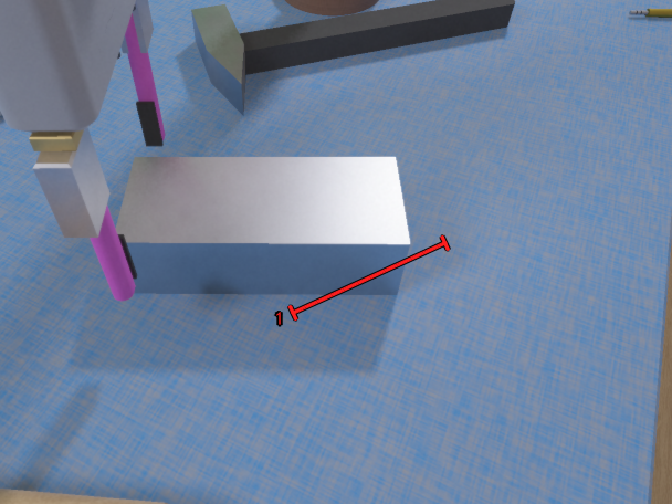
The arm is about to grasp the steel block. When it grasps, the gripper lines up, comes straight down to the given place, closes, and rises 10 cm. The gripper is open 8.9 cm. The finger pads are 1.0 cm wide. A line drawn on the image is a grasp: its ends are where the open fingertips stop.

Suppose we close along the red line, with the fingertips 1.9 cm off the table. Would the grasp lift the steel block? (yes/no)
no
